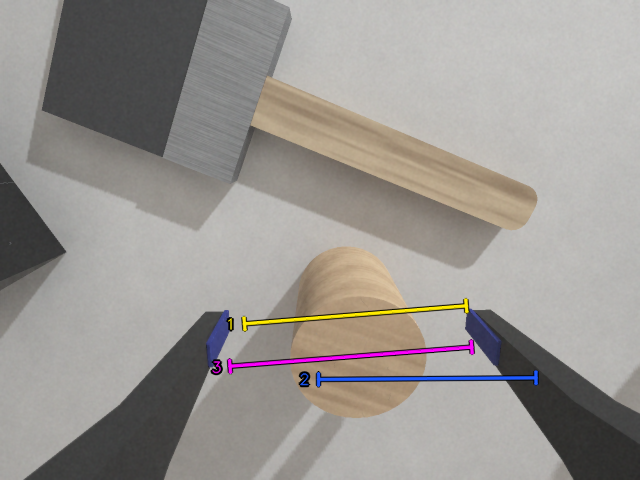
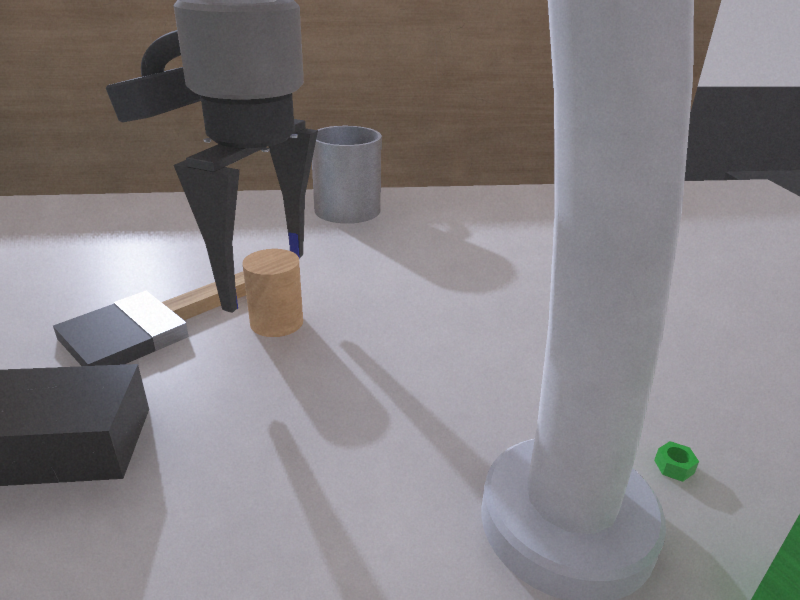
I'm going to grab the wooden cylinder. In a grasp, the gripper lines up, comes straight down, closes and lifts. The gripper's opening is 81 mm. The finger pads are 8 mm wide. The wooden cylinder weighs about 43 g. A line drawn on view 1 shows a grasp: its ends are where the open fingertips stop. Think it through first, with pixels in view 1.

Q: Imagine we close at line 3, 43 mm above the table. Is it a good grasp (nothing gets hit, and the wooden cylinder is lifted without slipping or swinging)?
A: Open fingertips: (230, 366) and (471, 347)
Way in: clear.
The fingers overlap it by 11 mm from their tips.
Width at the pads: 40 mm
Once gripped, the pads press on it about 10° from head-on.
Weight: about 43 g
Center of mass: (350, 319), 6 mm horizontally from the middle of where it's gripped
The pads can hold that.
Answer: Yes.
